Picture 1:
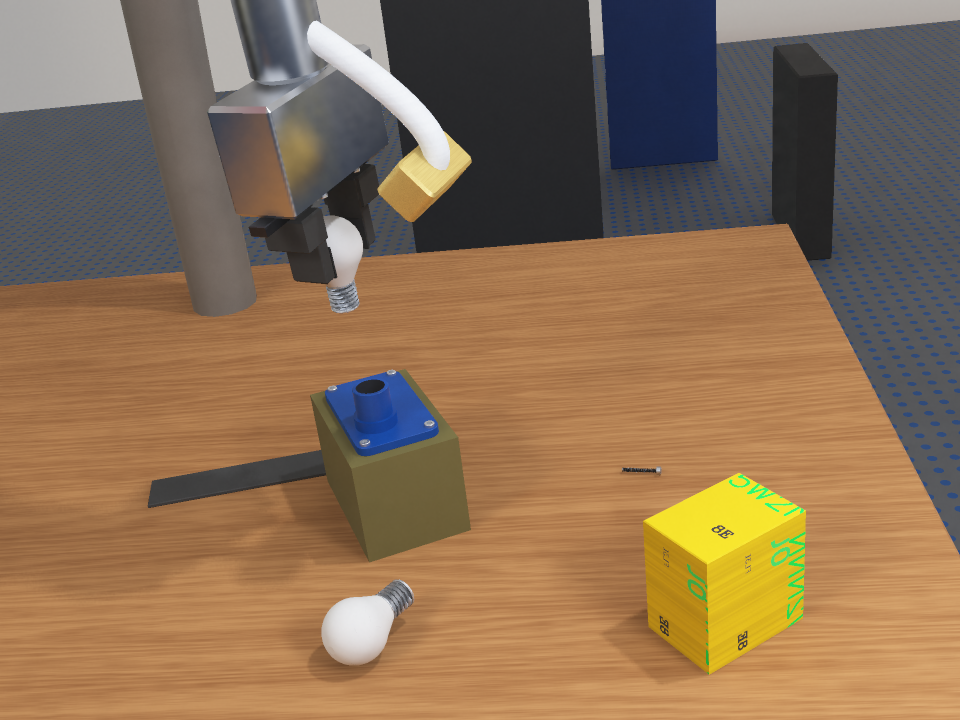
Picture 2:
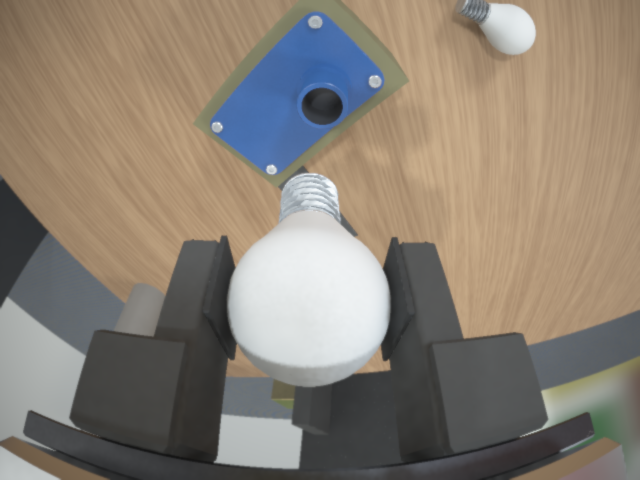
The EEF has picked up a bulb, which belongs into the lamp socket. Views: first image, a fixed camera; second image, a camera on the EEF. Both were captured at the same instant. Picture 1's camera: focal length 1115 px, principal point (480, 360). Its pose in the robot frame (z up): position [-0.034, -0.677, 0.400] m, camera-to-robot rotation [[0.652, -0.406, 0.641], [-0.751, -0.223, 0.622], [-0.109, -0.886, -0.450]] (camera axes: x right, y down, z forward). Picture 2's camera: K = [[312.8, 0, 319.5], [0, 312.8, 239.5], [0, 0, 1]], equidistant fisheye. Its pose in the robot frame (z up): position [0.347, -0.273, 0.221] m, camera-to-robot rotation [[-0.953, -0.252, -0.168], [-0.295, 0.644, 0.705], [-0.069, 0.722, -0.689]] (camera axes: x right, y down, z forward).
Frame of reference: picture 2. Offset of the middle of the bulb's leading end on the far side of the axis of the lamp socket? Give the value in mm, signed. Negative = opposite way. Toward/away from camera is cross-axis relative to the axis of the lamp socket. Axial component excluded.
7
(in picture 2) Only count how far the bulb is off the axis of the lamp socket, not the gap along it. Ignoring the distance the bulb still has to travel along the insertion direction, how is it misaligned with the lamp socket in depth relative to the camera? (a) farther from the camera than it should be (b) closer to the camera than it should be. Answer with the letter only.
a
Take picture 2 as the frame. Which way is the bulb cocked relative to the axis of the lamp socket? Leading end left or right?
Left
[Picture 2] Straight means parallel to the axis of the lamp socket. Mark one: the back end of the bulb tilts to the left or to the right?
right
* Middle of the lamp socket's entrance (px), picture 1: (370, 386)
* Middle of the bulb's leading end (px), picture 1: (345, 306)
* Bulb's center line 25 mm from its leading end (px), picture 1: (336, 267)
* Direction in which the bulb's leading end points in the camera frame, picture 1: [0.15, 0.84, 0.51]
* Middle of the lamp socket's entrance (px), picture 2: (322, 106)
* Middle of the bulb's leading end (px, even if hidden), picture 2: (309, 194)
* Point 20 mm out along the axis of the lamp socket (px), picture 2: (318, 126)
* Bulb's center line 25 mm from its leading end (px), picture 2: (309, 259)
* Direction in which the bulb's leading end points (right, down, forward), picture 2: [-0.02, -0.73, 0.69]
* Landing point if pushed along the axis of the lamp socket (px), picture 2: (321, 122)
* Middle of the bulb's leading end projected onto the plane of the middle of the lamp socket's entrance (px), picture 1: (359, 385)
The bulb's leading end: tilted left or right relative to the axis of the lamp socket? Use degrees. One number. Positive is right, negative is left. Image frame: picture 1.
3
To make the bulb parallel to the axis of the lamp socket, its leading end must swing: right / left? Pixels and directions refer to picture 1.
Left
